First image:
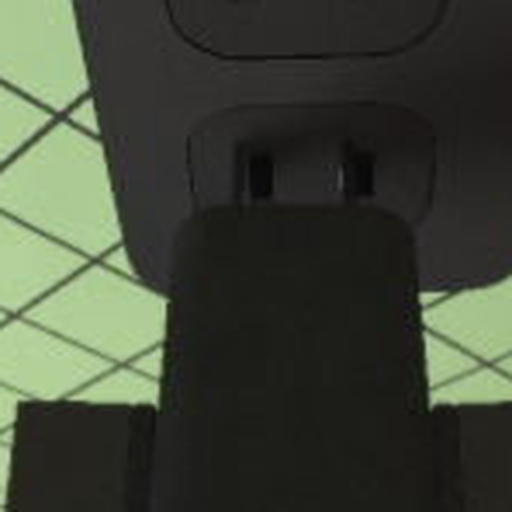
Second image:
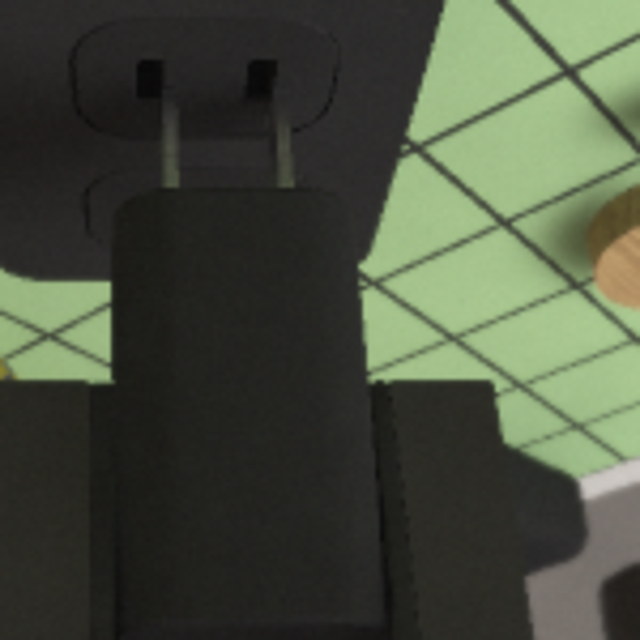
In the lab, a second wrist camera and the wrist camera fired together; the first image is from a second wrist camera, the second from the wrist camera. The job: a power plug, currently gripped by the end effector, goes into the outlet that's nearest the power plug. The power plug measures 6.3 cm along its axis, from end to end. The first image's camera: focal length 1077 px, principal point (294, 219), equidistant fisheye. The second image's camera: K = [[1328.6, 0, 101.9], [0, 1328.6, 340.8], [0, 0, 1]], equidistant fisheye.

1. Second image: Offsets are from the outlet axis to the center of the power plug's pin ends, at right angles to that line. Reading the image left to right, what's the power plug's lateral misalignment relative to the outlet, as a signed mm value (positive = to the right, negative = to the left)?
+1.9 mm

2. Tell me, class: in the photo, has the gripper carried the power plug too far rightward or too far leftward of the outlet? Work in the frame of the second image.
It has carried it too far rightward.

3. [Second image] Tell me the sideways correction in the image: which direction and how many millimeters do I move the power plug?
Left, 1.9 mm

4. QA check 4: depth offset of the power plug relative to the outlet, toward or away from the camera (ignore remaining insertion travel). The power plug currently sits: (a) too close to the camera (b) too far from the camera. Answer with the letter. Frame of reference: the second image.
b
